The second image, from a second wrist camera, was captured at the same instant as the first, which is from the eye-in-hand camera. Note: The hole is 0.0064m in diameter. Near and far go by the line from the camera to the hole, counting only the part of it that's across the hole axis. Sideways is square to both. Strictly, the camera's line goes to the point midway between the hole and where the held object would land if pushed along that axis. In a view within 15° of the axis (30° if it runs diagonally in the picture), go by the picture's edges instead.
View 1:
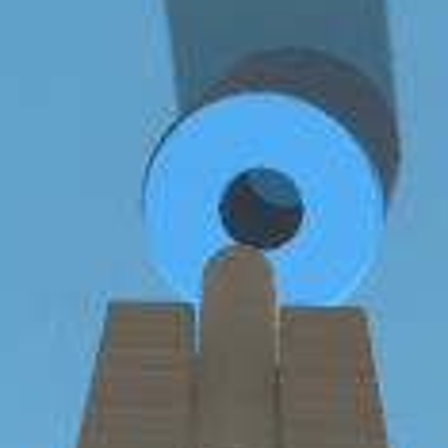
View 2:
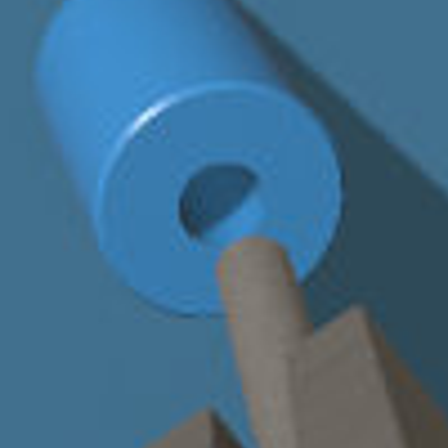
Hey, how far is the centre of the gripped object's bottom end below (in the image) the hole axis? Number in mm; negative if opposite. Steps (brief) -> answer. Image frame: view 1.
Leading end at (238, 279), hole at (261, 209)
Gap along the axis ≈ 15.0 mm
Pushed straight in, it lands at (259, 240)
Its miss has a component of 31.1 px toward the bottom of the picture
Scale that way ≈ 13.1 px/mm
Offset = 31.1 / 13.1 = 2.4 mm
Final answer: 2.4
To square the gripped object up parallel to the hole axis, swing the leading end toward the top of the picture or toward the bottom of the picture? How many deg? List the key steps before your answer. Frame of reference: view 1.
Leading end at (238, 279)
30 mm back along its center line: (235, 406)
If it were straight, that would be at (183, 378)
The difference has a component of 28.0 px toward the bottom of the picture
At about 16.3 px/mm, that's 28.0 / 16.3 = 1.7 mm
Its rear end leans asin(1.7 / 30) = 3° that way, so its leading end points toward the top of the picture
Final answer: Down, 3 degrees
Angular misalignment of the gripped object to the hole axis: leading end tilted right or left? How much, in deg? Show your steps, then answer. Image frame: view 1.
Leading end at (238, 279)
30 mm back along its center line: (235, 406)
If it were straight, that would be at (183, 378)
The difference has a component of 50.3 px right
At about 16.75 px/mm, that's 50.3 / 16.75 = 3.0 mm
Its rear end leans asin(3.0 / 30) = 6° that way, so its leading end points left
Final answer: Left, 6 degrees
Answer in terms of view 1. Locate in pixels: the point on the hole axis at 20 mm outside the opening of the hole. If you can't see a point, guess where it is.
(232, 259)
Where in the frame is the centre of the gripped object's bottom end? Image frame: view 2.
(253, 270)
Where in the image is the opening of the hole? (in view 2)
(222, 204)
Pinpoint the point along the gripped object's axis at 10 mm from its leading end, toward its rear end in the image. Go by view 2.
(273, 343)
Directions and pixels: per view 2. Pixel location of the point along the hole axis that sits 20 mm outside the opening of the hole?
(292, 330)
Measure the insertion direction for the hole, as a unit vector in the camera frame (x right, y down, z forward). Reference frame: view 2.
[-0.19, -0.30, 0.93]
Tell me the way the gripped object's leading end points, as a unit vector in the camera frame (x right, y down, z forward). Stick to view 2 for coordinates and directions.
[-0.08, -0.32, 0.94]
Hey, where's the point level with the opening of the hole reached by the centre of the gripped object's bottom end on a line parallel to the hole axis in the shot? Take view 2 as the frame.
(204, 180)
